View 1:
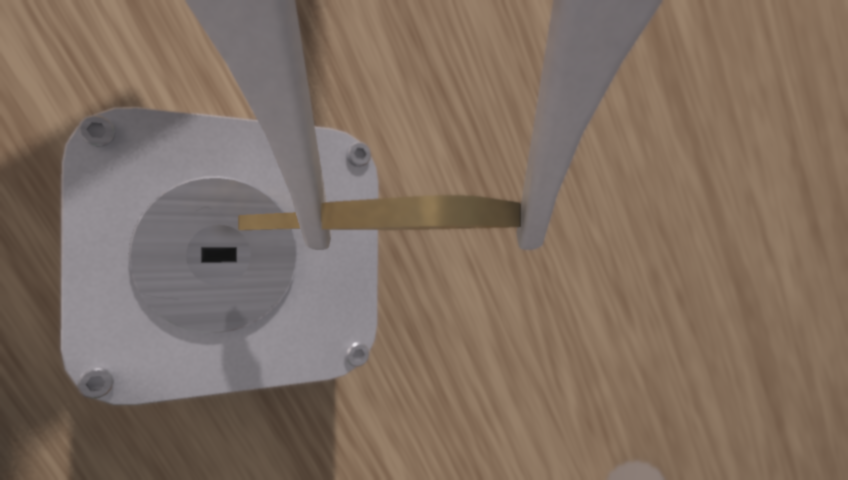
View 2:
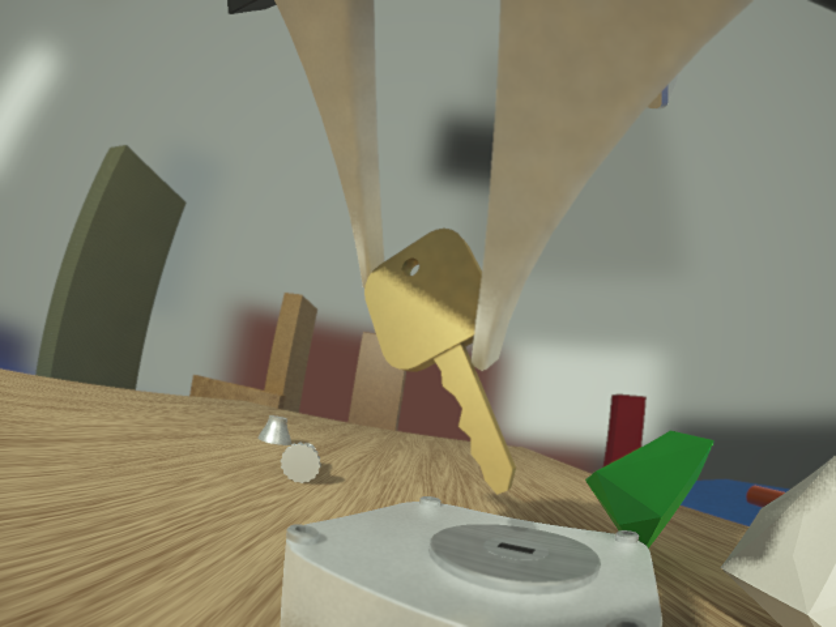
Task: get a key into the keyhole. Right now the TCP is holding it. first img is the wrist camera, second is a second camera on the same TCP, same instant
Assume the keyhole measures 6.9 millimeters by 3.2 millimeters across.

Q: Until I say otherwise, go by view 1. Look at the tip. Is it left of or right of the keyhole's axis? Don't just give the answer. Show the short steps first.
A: Tip at (242, 223), keyhole at (219, 254)
Gap along the axis ≈ 11.9 mm
Pushed straight in, it lands at (232, 224)
Its miss has a component of 13.7 px right
Scale that way ≈ 5.21 px/mm
Offset = 13.7 / 5.21 = 2.6 mm
Answer: right

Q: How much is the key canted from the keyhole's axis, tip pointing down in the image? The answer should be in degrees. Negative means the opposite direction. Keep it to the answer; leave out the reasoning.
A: 1

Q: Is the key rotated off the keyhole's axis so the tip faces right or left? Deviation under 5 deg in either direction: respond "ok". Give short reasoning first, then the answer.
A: Tip at (242, 223)
50 mm back along its center line: (493, 213)
If it were straight, that would be at (324, 214)
The difference has a component of 193.2 px right
At about 7.53 px/mm, that's 193.2 / 7.53 = 25.7 mm
Its back end leans asin(25.7 / 50) = 31° that way, so its tip points left
Answer: left

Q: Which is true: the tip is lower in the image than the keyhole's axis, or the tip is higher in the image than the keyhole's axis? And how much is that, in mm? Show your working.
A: Tip at (242, 223), keyhole at (219, 254)
Gap along the axis ≈ 11.9 mm
Pushed straight in, it lands at (232, 224)
Its miss has a component of 30.5 px up in the image
Scale that way ≈ 4.9 px/mm
Offset = 30.5 / 4.9 = 6.2 mm
Answer: higher, 6.2 mm

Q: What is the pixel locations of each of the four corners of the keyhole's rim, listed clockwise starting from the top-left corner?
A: (201, 246), (237, 246), (237, 262), (200, 263)

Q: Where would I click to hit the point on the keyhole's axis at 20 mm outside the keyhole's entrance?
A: (234, 259)

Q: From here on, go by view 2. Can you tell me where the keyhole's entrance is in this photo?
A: (516, 548)

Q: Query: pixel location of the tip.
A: (504, 491)

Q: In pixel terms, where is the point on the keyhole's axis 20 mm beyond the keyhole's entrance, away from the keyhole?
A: (533, 445)

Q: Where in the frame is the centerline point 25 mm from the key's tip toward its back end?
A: (452, 362)

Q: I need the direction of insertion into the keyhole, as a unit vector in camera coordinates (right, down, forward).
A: [-0.14, 0.96, -0.22]

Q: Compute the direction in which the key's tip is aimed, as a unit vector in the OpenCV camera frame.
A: [0.33, 0.84, -0.42]

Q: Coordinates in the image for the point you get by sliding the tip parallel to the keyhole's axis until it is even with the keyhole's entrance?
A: (492, 555)

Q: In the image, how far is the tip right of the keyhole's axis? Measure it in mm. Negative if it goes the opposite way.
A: -4.0

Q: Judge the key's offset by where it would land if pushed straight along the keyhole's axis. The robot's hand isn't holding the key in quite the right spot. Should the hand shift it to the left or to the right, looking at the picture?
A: It should shift it to the right.
